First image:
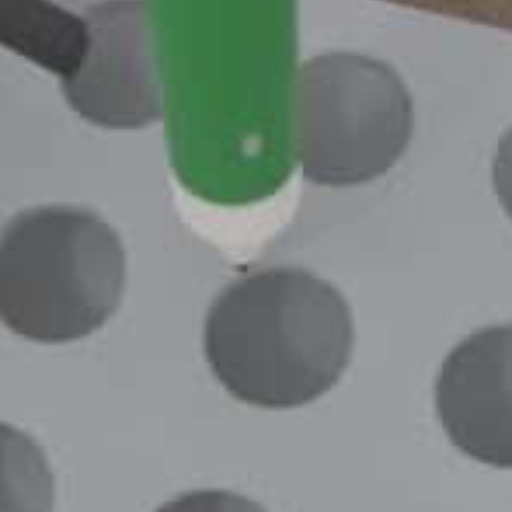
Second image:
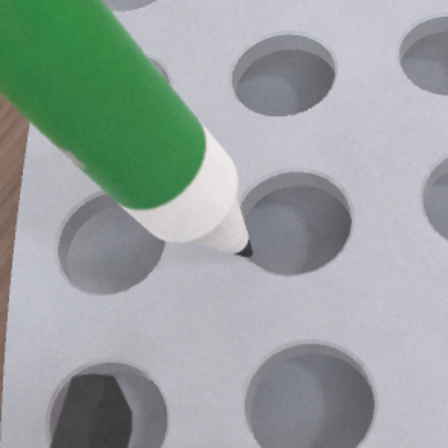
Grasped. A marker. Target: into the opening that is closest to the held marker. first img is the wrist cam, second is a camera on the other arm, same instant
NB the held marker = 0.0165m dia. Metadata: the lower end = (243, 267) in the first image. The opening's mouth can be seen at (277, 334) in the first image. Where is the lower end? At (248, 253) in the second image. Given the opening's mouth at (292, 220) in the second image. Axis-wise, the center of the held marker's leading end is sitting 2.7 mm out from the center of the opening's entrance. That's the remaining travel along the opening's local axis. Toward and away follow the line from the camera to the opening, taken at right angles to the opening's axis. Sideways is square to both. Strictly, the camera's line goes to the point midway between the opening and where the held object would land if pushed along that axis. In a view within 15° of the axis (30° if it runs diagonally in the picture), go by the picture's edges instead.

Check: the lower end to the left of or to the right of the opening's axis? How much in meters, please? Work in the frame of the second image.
0.0091 m left
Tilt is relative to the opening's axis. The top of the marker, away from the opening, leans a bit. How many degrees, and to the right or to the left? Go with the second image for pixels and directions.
13° to the left
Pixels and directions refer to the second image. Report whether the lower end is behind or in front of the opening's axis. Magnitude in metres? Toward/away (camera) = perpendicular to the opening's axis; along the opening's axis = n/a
0.0052 m in front
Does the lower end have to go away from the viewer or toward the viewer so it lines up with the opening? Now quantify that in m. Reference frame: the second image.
0.0052 m away
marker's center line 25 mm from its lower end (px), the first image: (236, 182)
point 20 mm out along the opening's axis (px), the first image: (268, 307)
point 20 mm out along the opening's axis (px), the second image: (275, 158)
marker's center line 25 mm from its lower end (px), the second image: (181, 186)
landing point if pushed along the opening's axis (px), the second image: (251, 260)
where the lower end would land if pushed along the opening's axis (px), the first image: (245, 271)
